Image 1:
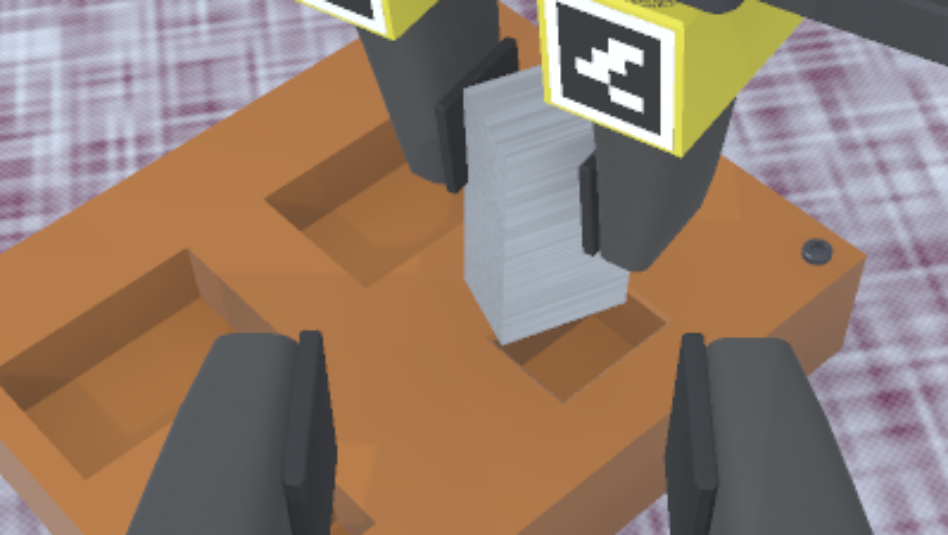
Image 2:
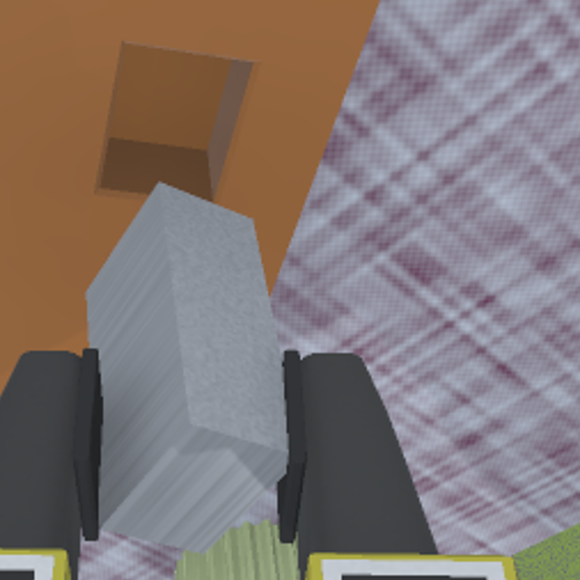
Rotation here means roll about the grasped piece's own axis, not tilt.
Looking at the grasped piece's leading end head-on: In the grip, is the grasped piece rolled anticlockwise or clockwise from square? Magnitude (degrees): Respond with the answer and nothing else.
30° anticlockwise
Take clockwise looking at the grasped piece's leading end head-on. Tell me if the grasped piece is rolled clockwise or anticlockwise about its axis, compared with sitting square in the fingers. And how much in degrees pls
30° anticlockwise
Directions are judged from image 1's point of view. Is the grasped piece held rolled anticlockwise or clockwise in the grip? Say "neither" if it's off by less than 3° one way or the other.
clockwise
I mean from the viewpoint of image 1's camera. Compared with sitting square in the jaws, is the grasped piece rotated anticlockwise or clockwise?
clockwise
